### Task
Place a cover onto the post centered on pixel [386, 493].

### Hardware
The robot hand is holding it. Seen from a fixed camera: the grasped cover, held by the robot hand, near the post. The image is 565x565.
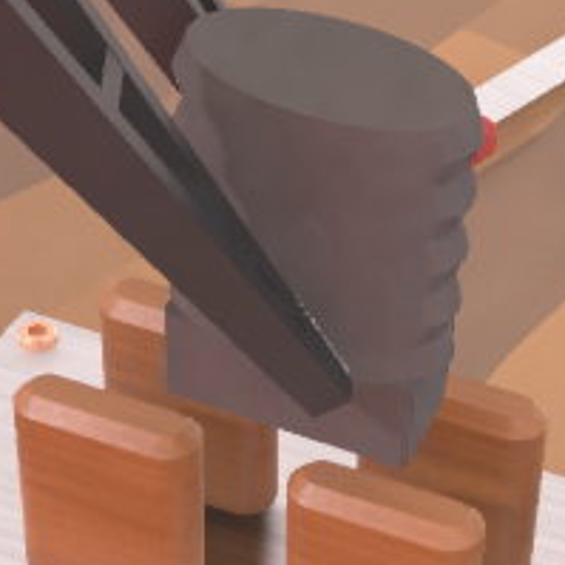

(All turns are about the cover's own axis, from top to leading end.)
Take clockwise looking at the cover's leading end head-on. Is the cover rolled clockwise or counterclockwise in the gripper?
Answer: Counterclockwise
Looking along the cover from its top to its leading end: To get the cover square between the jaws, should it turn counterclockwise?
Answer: Yes
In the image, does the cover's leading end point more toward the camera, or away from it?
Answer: Away
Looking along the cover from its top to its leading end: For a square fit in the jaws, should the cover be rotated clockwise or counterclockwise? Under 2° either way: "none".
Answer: Counterclockwise
